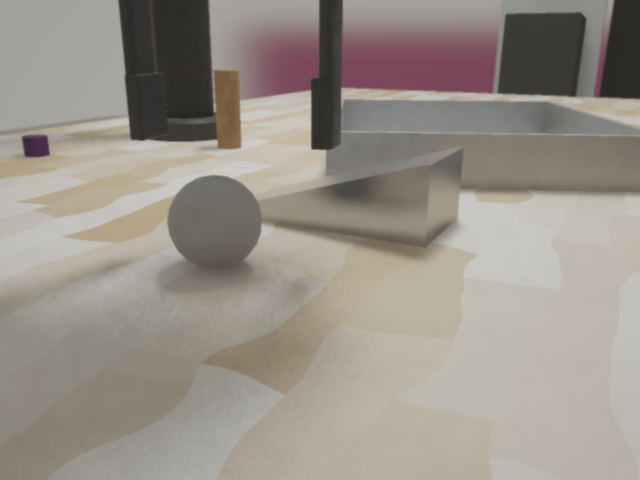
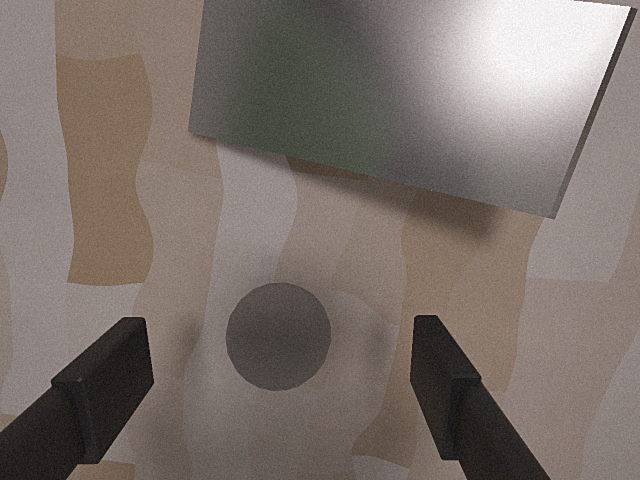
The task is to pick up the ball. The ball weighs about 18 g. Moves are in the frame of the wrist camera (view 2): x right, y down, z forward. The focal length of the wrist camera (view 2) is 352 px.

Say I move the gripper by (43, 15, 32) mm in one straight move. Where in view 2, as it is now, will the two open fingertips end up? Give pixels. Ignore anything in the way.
(308, 364) and (503, 363)

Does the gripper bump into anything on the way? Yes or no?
Yes
